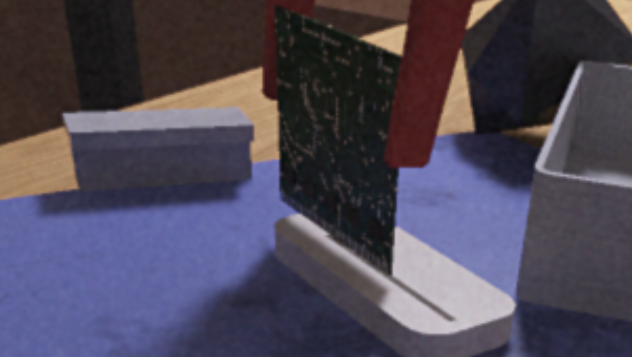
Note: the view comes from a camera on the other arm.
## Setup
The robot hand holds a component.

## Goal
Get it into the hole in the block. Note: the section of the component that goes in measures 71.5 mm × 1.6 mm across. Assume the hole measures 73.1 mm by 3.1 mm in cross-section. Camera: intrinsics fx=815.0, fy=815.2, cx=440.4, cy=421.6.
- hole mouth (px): x=385, y=274
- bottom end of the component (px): x=332, y=235
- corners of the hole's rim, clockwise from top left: x=324, y=235, x=332, y=234, x=457, y=319, x=449, y=322
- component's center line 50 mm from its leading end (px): x=334, y=86
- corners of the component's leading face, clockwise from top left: x=281, y=201, x=285, y=201, x=389, y=273, x=385, y=274
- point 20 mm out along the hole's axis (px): x=388, y=217
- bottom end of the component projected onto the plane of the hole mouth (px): x=332, y=244
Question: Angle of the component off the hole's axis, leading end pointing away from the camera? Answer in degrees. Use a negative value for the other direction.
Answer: 0
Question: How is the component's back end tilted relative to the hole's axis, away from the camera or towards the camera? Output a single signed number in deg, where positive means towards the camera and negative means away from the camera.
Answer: 0
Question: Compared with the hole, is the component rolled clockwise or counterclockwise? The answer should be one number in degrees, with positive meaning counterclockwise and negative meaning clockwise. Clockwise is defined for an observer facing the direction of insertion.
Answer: 0
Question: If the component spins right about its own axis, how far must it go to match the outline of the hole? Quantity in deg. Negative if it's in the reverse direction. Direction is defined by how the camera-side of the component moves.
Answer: 0
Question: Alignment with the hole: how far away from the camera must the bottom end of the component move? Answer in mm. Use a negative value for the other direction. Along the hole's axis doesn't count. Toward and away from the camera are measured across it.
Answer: -21.6
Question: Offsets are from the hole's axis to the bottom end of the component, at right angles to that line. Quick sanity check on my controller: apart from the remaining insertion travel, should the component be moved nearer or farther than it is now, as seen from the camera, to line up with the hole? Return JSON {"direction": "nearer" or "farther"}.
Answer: {"direction": "nearer"}
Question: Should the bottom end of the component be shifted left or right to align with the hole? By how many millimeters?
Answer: right, 18.8 mm
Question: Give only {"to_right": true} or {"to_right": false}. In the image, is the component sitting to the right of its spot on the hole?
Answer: {"to_right": false}
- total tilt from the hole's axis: 0 degrees
